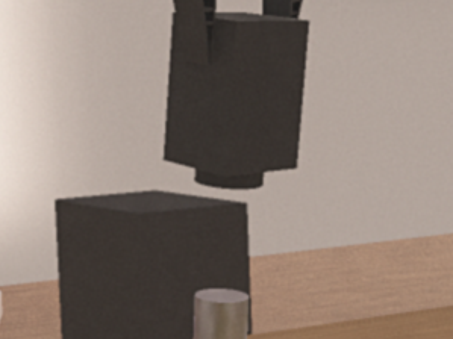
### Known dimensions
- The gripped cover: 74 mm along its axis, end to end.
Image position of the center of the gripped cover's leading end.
(228, 182)
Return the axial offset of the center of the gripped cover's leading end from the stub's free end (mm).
51
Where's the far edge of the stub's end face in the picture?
(222, 289)
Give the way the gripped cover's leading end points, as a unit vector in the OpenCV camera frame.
[-0.05, 0.98, 0.20]
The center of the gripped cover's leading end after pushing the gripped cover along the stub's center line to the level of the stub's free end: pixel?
(224, 293)
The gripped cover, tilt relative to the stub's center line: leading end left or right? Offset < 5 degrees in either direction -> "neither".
neither
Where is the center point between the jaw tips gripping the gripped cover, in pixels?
(238, 57)
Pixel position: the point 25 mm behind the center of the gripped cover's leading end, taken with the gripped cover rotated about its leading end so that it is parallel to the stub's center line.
(230, 126)
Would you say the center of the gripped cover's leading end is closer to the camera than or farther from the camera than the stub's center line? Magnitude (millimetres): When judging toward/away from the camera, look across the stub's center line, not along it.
Can't tell exactly from this view: somewhere between 1 mm farther and 13 mm farther. I'd look again from closer, or from another side.
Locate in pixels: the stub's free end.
(221, 295)
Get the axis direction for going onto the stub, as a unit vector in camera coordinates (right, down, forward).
[-0.02, 0.98, 0.18]
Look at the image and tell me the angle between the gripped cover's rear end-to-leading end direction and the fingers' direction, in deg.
5
